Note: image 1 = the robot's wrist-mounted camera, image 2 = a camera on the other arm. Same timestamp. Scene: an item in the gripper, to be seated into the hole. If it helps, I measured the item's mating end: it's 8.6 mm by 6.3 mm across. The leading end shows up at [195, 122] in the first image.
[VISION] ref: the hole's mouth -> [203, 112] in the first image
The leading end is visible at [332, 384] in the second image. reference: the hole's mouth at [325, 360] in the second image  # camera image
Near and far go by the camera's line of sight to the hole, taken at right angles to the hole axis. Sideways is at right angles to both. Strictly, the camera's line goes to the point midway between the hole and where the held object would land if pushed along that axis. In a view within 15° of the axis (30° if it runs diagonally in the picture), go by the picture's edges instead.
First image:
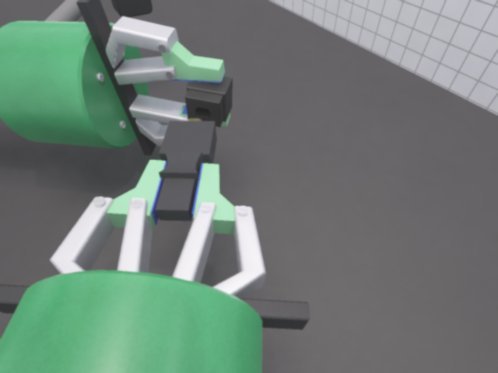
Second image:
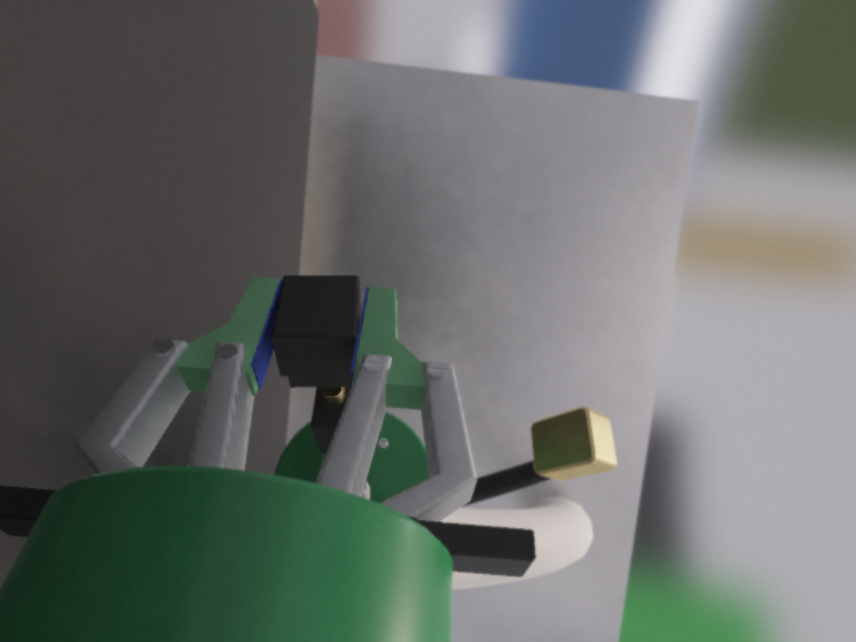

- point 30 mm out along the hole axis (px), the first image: [185, 148]
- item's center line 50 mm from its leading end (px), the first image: [178, 194]
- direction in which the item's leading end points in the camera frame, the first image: [0.04, -0.77, 0.64]
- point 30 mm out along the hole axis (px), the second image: [332, 415]
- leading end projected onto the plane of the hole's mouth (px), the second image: [329, 362]
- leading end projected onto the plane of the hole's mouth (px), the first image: [201, 110]
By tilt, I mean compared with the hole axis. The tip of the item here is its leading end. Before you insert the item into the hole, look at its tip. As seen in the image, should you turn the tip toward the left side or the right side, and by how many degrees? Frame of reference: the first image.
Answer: The right side, 8 degrees
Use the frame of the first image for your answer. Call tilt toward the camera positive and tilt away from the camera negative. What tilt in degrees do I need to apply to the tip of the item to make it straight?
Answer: +6°
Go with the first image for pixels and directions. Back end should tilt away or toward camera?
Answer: away
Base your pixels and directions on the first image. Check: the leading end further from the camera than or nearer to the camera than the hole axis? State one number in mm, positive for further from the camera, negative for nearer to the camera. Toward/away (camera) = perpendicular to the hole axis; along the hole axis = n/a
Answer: -0.9
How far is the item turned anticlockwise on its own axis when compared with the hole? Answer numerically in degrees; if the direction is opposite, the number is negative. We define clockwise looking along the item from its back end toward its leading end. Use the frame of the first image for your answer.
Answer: 4
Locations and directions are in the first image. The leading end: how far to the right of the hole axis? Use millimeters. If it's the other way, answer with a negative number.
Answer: -1.2
